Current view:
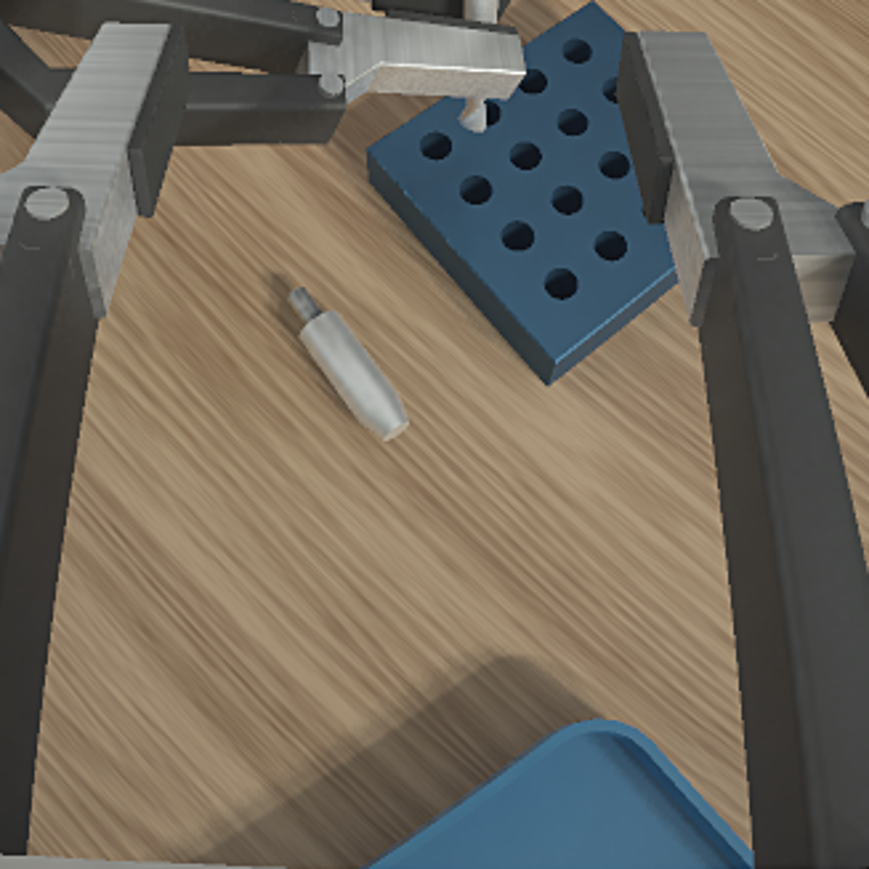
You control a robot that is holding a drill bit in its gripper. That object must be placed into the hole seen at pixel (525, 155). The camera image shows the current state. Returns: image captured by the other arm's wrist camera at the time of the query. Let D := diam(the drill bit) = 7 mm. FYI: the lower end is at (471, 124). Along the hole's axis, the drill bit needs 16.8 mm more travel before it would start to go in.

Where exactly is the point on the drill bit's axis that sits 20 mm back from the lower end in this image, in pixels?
(475, 77)
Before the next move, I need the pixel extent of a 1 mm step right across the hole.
4.0
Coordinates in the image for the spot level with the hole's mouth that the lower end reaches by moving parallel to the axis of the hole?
(469, 159)
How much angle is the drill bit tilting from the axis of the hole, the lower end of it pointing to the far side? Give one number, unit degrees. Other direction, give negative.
-0.2
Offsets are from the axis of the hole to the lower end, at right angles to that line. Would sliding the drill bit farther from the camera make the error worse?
No
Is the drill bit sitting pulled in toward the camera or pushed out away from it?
Pulled in toward the camera, 3.0 mm.
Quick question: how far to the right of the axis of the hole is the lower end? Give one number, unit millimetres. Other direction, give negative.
-13.9
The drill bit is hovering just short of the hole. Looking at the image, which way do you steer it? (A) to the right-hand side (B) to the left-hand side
A
